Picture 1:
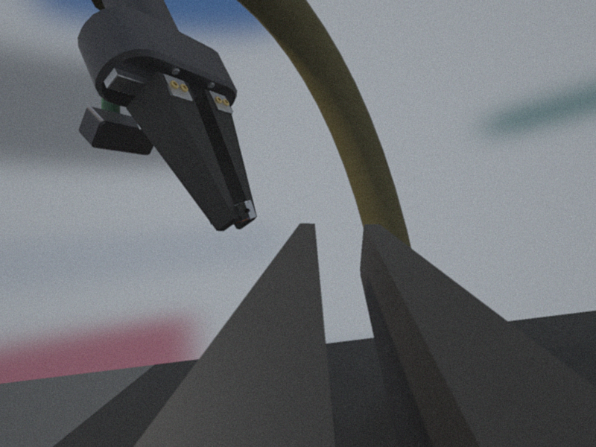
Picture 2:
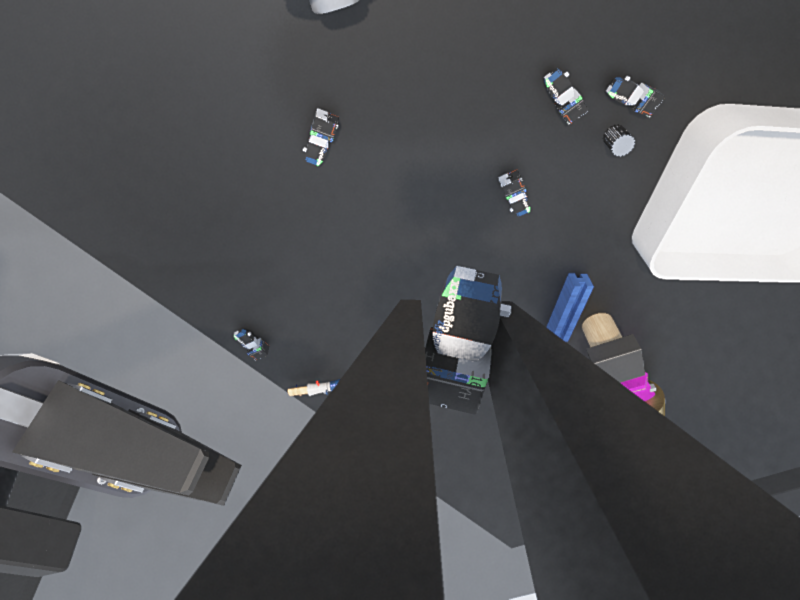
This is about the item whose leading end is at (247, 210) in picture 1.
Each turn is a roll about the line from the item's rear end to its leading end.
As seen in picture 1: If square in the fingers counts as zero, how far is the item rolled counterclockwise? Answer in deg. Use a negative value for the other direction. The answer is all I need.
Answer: +11.5
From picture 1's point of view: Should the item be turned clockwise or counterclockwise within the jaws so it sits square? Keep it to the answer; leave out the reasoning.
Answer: Clockwise
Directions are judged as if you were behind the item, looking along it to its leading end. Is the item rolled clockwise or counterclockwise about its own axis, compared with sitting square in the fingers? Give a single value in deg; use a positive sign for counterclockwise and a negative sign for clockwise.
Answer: -11.5
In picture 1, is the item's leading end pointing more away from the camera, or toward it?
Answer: Toward
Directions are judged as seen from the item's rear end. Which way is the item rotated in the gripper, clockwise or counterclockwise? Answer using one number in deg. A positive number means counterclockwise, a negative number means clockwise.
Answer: -11.5
